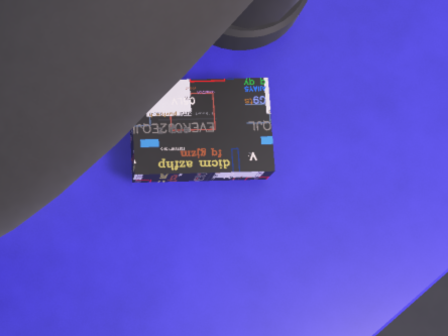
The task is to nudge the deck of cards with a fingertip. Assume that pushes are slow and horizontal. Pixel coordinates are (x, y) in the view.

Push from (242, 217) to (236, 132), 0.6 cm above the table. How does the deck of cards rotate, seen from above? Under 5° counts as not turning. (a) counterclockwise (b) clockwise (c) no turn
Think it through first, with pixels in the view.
In the view, it goes mostly up.
The center of mass is at (199, 130).
The push's line passes right of the center of mass.
Pushing up, right of the center of mass, turns it counterclockwise.
Answer: a
